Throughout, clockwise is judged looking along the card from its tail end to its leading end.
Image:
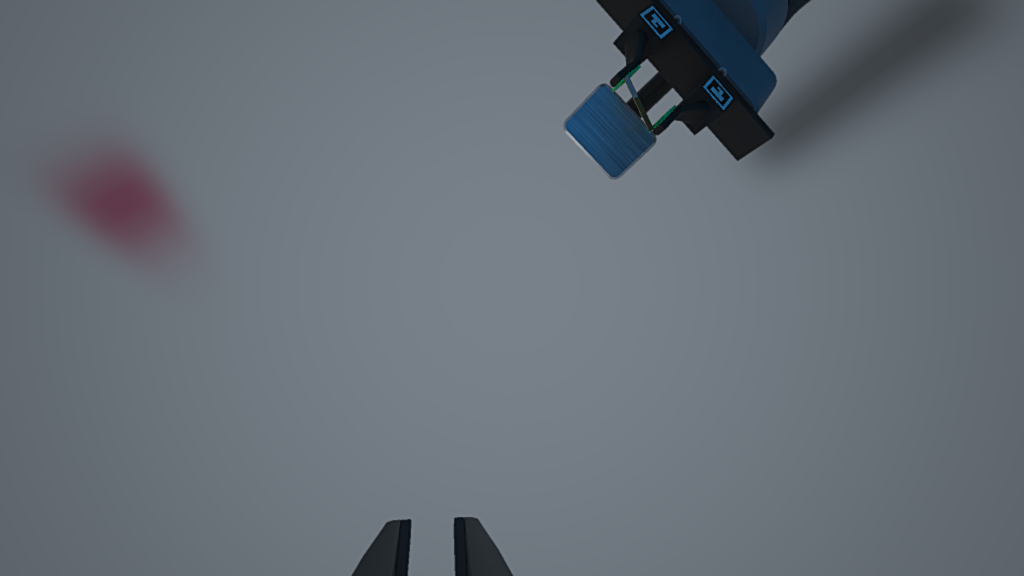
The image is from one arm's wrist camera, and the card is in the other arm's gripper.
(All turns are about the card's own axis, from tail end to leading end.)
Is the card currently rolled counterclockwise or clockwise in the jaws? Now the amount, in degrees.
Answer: Counterclockwise, 15.1 deg

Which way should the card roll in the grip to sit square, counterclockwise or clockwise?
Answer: Clockwise

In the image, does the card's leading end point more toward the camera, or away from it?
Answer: Toward
